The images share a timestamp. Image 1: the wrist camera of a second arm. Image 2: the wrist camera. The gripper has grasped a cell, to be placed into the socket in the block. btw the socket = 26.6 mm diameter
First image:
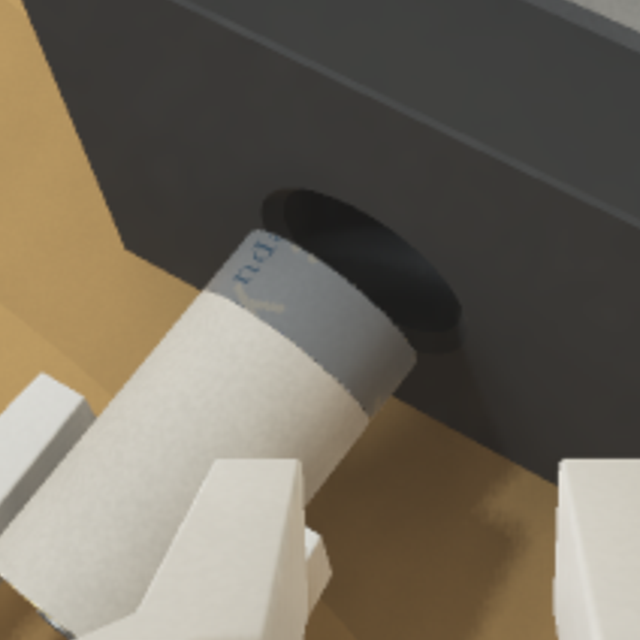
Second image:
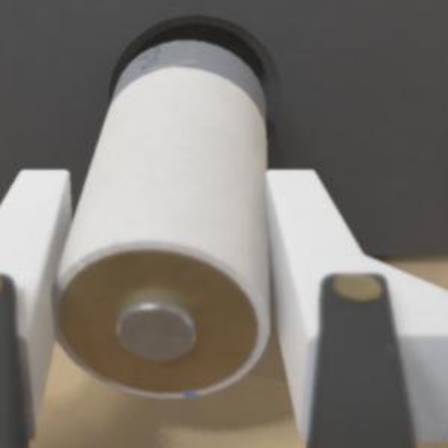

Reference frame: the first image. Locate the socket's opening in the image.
(362, 274)
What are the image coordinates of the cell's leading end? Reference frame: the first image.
(334, 297)
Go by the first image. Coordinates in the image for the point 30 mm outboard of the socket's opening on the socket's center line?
(224, 463)
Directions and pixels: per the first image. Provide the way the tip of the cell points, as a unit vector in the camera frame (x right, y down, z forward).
[0.60, -0.78, 0.20]
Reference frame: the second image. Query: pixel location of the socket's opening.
(195, 99)
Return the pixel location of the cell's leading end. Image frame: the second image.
(189, 108)
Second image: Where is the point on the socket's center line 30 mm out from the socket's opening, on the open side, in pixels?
(202, 177)
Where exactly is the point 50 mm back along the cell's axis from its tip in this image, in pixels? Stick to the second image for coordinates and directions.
(157, 326)
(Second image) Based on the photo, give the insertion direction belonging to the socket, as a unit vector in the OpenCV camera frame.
[0.00, -0.40, 0.92]
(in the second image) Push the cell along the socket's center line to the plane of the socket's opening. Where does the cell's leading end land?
(188, 98)
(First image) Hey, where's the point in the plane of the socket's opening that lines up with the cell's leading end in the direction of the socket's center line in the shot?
(354, 270)
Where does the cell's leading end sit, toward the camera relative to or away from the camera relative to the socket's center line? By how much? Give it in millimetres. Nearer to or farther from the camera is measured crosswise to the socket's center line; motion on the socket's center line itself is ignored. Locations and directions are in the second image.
0 mm
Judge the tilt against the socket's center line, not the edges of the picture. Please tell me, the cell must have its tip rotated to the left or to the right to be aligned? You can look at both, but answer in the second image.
To the left.
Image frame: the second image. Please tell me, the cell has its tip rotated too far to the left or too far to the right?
Too far to the right.
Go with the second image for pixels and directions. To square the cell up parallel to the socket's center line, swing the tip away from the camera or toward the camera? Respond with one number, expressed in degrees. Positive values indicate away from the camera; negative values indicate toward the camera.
8
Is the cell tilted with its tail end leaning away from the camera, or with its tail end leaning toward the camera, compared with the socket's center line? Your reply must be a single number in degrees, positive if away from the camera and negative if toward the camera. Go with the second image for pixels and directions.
8
